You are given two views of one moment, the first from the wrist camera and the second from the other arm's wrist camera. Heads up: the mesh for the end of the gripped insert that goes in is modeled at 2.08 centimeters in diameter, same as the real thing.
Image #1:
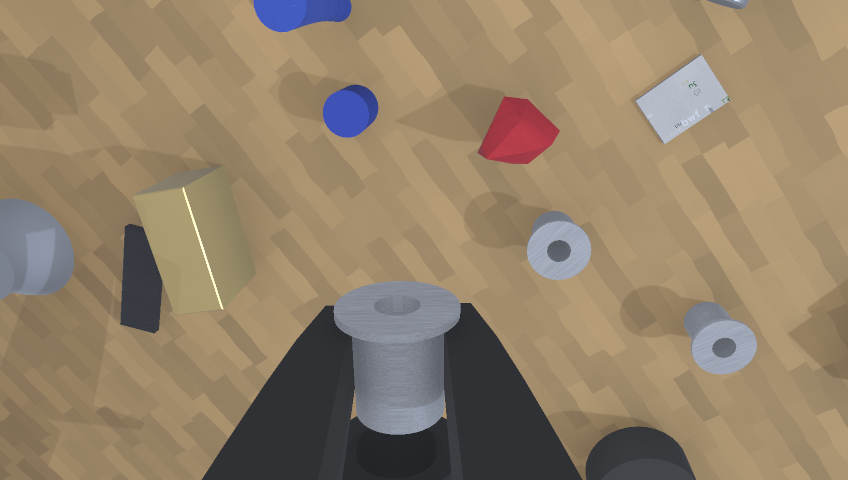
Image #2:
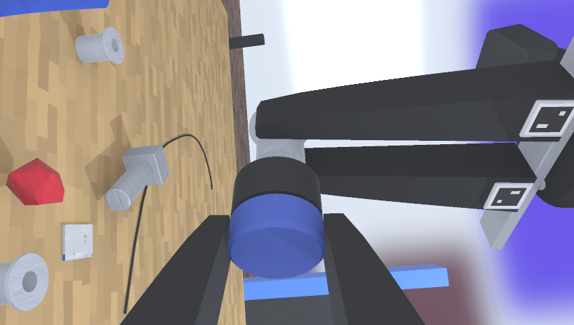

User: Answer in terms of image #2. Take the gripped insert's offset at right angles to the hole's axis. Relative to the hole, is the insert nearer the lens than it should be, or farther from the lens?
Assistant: Farther
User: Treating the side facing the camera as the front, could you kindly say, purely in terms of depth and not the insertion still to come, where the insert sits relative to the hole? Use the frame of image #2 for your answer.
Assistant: Behind it
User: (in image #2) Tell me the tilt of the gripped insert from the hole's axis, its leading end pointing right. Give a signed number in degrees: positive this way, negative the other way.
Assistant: 1
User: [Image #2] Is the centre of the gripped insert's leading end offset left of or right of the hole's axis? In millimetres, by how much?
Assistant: Right, 1 mm
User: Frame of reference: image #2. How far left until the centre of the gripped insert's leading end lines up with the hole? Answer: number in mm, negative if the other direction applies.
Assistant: 1
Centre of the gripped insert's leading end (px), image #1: (400, 407)
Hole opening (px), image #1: (396, 445)
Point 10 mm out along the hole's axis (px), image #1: (395, 410)
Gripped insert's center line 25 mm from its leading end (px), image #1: (397, 310)
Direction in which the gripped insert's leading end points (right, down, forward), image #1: [0.01, 0.95, 0.32]
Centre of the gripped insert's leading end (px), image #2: (280, 167)
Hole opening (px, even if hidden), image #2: (277, 186)
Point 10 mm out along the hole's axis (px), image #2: (277, 168)
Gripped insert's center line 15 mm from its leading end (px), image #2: (280, 143)
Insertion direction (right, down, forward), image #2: [0.01, 0.69, -0.72]
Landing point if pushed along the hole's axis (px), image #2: (280, 189)
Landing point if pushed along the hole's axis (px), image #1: (401, 449)
